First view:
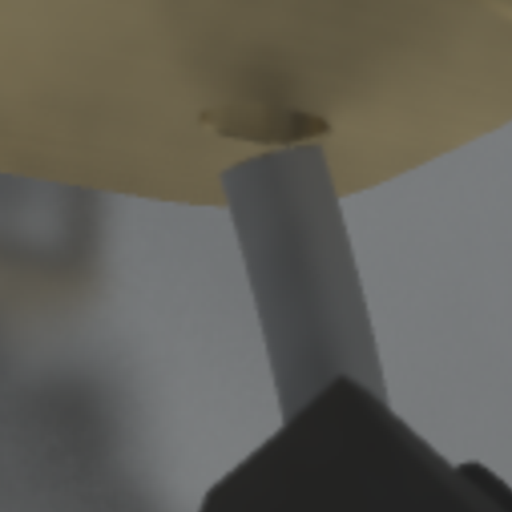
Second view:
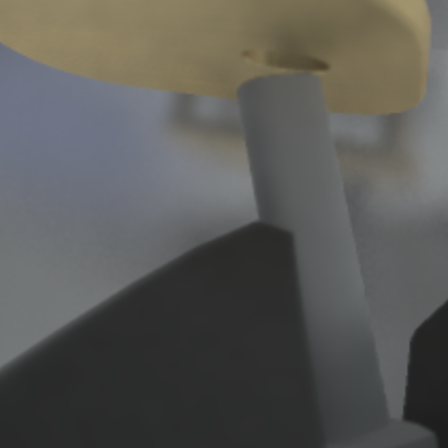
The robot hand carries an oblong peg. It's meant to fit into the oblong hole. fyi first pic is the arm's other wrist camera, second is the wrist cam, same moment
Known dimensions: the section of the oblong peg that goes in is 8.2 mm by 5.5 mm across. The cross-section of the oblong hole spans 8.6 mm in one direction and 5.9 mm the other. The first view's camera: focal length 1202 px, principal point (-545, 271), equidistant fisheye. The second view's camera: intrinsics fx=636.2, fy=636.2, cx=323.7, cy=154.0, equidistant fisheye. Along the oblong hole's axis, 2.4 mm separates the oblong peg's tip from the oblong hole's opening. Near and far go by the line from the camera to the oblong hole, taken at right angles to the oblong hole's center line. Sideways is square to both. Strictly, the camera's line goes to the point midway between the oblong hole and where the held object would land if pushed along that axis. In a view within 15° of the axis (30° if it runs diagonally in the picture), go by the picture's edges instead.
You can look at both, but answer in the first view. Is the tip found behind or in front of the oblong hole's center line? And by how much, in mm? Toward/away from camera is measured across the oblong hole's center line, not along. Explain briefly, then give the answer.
The first view: tip at (271, 159), oblong hole at (266, 125)
The second view: tip at (278, 83), oblong hole at (286, 62)
Let g be the gap along the axis, d the offset away from the first view's camera, and s the offset to the right in the first view
s ≈ 0.3 mm
In the first view it looks 2.0 mm out along the axis: 0.94 g + 0.33 d = 2.0
In the second view it looks -0.4 mm across the axis (right is positive): 0.7 d + 0.72 s = -0.4
Solving: g = 2.4 mm, d = -0.9 mm
Answer: in front, 0.9 mm
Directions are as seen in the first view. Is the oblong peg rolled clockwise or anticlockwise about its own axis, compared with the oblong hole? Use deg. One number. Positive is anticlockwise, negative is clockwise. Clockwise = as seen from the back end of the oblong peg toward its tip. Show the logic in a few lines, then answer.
Across its tip, its midline runs from (236, 173) to (306, 144)
Matched to the oblong hole, that would run from (250, 170) to (293, 146)
So it's rolled about 27° clockwise
Answer: -27
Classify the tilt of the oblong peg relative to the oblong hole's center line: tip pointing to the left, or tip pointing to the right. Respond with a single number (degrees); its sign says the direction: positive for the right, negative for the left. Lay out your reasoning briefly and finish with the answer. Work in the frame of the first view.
Tip at (271, 159)
10 mm back along its center line: (316, 321)
If it were straight, that would be at (266, 324)
The difference has a component of 50.0 px to the right
At about 15.87 px/mm, that's 50.0 / 15.87 = 3.2 mm
Its back end leans asin(3.2 / 10) = 19° that way, so its tip points to the left
Answer: -19
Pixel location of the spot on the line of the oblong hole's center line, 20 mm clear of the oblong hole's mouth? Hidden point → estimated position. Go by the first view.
(251, 456)
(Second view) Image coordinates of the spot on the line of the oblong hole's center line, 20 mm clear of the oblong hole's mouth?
(247, 268)
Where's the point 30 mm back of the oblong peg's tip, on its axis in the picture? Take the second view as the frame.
(341, 402)
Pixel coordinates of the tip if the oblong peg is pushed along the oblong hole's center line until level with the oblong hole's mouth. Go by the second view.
(283, 59)
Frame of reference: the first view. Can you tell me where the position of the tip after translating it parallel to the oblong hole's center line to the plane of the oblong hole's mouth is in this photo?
(270, 120)
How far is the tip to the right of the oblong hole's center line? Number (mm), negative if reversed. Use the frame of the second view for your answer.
-0.4
